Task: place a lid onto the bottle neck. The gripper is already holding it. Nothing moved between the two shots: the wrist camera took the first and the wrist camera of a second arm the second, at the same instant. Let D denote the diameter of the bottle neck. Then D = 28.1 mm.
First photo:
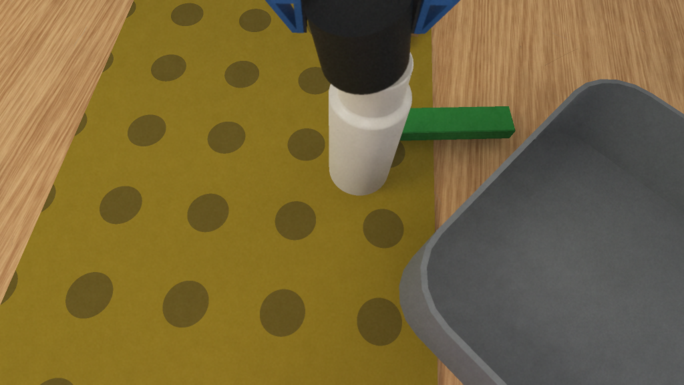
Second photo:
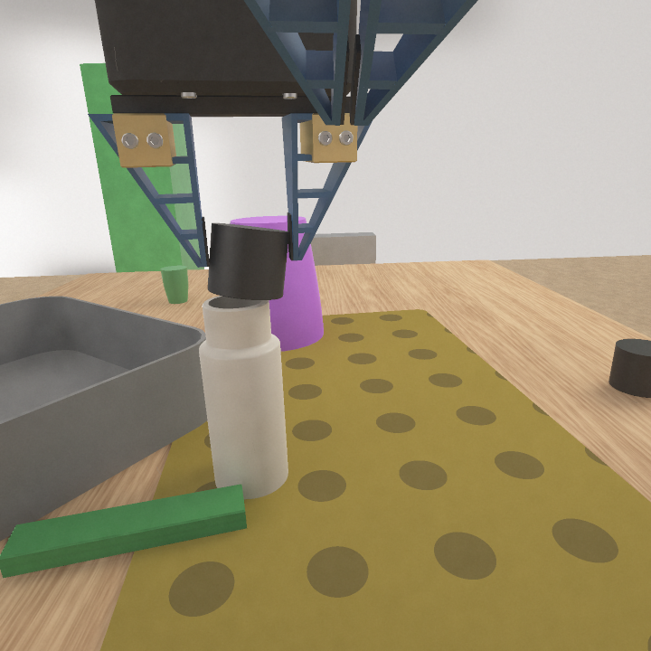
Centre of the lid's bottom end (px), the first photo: [364, 57]
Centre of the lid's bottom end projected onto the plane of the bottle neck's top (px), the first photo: [363, 63]
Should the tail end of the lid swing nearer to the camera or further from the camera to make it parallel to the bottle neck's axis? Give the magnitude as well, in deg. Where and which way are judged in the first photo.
Further, 5°
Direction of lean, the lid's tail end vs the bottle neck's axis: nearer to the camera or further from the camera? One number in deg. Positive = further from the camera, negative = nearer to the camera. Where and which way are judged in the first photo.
-5
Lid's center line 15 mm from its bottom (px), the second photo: [248, 257]
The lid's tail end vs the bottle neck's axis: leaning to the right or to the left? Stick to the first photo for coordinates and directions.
Left
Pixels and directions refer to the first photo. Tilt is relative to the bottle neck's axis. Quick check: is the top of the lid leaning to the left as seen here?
Yes.
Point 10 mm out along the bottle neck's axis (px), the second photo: [233, 278]
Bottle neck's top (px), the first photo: [375, 59]
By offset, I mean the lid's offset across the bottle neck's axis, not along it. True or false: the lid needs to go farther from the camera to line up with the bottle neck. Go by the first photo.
True
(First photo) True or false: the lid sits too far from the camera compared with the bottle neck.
False
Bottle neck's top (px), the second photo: [235, 301]
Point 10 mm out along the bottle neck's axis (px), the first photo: [379, 38]
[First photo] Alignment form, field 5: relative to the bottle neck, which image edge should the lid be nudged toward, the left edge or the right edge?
Right edge
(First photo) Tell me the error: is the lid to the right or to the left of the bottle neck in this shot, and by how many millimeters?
To the left, 4.2 millimeters
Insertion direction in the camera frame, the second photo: [0.03, 0.95, 0.32]
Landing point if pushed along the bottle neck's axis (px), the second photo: [246, 299]
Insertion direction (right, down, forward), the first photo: [-0.03, 0.39, 0.92]
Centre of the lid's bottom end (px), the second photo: [245, 292]
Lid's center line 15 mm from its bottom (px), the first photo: [361, 25]
